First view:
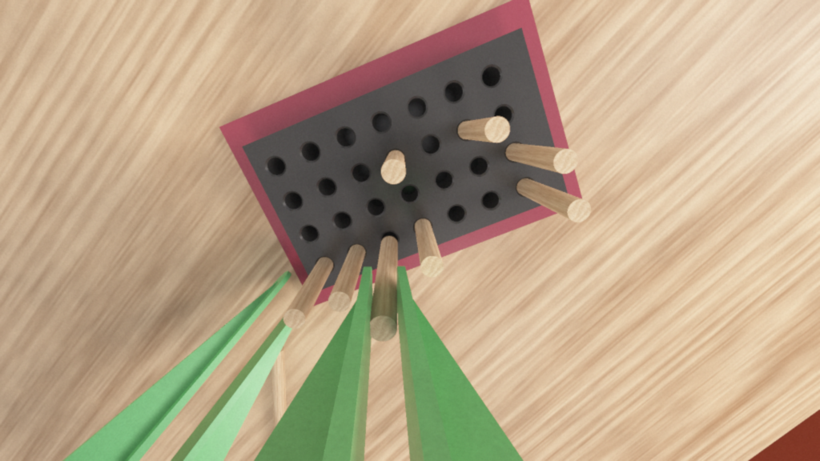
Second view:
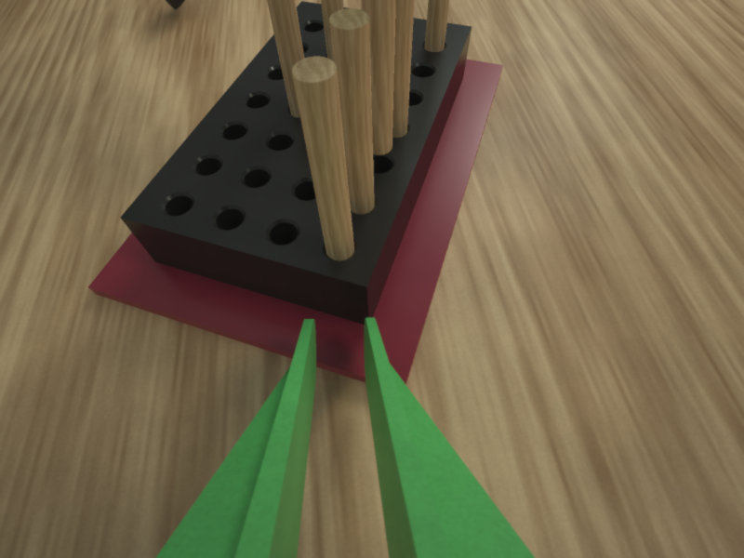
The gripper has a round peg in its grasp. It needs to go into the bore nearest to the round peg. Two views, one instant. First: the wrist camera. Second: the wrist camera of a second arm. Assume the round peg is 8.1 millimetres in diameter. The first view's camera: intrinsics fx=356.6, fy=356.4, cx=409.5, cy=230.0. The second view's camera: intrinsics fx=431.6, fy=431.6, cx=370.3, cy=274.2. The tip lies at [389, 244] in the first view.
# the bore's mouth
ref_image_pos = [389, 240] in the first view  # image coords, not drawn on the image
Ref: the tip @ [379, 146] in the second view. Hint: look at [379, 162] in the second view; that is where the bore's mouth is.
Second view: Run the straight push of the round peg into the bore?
Yes. It's lined up and straight, so slide it straight in.
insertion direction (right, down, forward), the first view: [-0.03, -0.27, 0.96]
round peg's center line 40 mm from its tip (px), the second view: [378, 12]
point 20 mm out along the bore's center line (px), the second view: [378, 110]
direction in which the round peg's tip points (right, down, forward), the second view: [0.02, 0.54, 0.84]
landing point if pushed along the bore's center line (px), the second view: [379, 162]
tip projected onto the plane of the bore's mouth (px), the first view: [389, 240]

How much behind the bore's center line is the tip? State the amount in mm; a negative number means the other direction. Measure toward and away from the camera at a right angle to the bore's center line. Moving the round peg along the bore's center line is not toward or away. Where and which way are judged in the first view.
0.0

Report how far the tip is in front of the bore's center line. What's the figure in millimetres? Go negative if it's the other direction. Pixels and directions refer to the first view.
0.0
